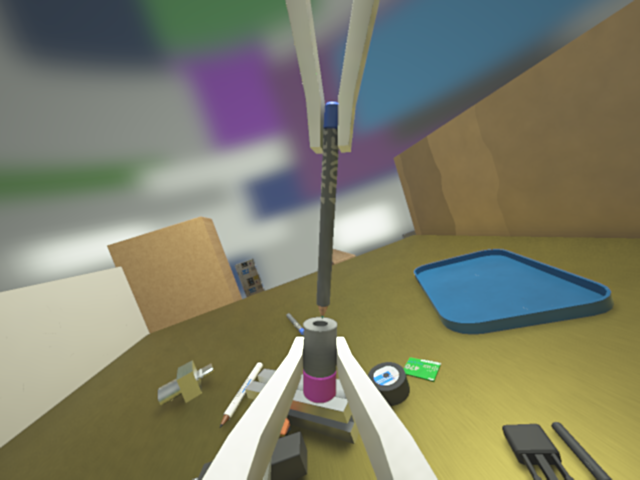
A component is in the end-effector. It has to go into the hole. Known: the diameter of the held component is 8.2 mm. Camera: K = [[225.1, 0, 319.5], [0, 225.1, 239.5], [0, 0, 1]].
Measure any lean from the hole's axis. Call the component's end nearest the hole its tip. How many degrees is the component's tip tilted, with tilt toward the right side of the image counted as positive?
-2.1°
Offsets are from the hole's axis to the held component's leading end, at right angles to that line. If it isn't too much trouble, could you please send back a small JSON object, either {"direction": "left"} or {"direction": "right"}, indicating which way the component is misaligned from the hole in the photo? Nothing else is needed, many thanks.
{"direction": "right"}
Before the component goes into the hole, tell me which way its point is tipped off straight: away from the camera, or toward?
Away
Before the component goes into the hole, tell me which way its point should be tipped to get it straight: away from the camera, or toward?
Toward
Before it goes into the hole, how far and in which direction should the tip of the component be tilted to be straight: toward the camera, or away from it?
12.8° toward the camera
